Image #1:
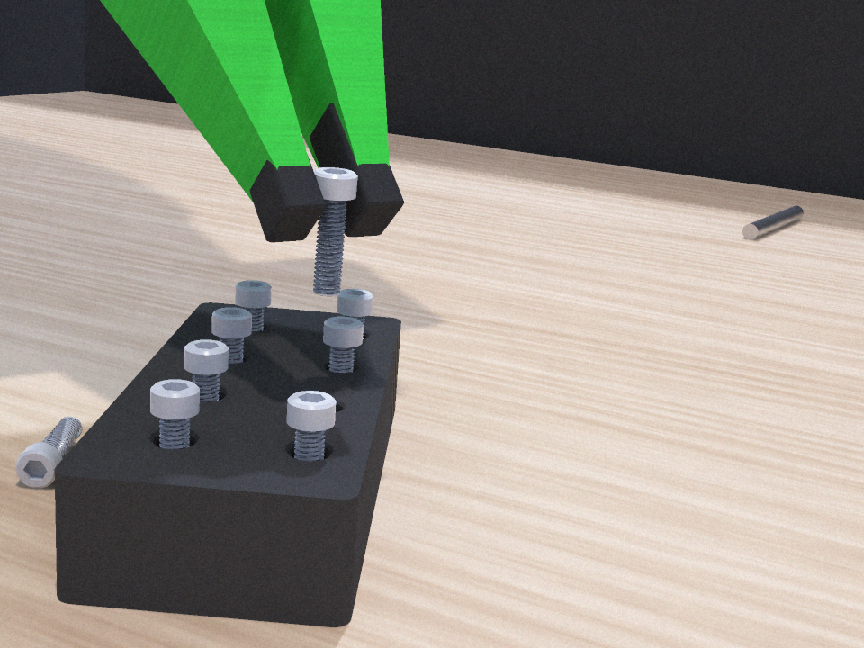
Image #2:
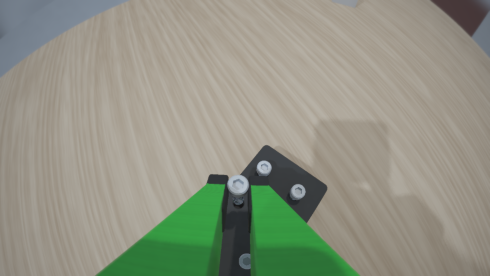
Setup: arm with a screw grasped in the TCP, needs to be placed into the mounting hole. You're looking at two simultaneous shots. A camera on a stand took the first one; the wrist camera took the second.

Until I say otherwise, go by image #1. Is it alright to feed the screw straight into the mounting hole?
Not yet. Tilt the screw's back end 2.1° farther from the camera, pivoting on its tip. Shift the screw 1.1 mm right and 2.2 mm closer to the camera. Then guide it straight in.
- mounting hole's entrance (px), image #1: (326, 405)
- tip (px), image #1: (326, 292)
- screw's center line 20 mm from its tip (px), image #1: (334, 181)
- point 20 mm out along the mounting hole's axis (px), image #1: (332, 298)
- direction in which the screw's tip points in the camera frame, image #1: [-0.10, 0.94, 0.32]
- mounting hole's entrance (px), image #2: (238, 203)
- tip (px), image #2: (238, 199)
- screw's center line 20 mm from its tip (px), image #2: (238, 185)
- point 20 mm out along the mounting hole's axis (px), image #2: (238, 194)
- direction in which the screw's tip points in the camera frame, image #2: [-0.03, 0.51, 0.86]
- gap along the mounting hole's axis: 20.5 mm
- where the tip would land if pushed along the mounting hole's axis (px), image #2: (238, 207)
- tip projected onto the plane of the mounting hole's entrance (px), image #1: (321, 401)
